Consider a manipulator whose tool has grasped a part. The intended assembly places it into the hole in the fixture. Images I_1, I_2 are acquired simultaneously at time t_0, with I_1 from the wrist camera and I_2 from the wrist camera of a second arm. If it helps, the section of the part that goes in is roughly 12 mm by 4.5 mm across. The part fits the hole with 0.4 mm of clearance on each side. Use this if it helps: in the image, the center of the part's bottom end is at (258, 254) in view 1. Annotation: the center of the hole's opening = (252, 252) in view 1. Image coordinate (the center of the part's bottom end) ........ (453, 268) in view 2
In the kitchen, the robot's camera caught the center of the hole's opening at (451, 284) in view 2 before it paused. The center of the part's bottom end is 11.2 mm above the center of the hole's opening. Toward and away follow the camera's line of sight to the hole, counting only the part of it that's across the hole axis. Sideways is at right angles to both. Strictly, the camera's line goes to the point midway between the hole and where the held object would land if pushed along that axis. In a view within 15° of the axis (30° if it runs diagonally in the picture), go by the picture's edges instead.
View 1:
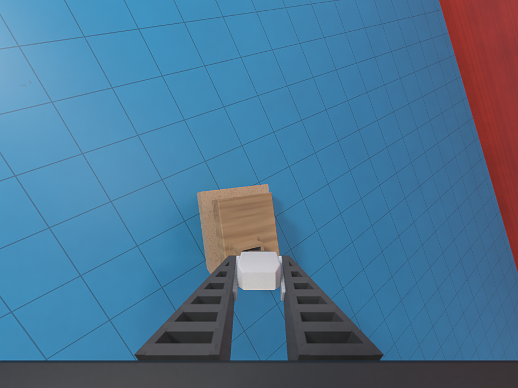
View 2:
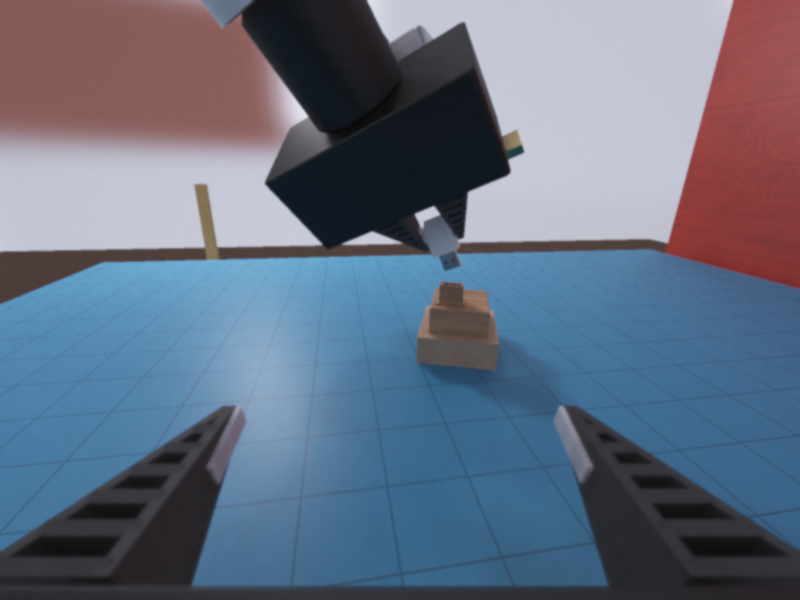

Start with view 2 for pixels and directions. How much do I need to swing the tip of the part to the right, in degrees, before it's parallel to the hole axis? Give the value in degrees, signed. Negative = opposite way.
-24

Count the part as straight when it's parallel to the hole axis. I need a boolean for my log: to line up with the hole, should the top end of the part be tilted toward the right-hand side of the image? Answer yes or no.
yes

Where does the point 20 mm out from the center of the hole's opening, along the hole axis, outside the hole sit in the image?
(453, 256)

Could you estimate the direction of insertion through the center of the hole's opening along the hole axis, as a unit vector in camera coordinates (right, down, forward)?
[-0.01, 0.94, 0.34]

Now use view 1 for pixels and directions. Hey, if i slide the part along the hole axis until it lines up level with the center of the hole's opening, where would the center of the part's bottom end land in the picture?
(251, 250)

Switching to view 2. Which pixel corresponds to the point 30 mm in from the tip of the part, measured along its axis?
(437, 227)

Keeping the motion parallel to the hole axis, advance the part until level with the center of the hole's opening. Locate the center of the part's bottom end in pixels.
(452, 283)

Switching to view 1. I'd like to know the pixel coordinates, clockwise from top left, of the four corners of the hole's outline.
(241, 250), (260, 246), (261, 254), (243, 259)

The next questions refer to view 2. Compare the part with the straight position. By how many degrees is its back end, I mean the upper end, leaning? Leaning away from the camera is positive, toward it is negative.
+2°

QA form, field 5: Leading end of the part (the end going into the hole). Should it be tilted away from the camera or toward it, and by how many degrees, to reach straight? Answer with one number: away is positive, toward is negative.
2°

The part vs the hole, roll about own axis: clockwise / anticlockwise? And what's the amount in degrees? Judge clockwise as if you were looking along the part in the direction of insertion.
clockwise, 8°

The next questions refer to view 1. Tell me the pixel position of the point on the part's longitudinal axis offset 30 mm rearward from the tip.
(258, 274)

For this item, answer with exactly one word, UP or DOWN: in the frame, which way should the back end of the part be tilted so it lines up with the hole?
UP
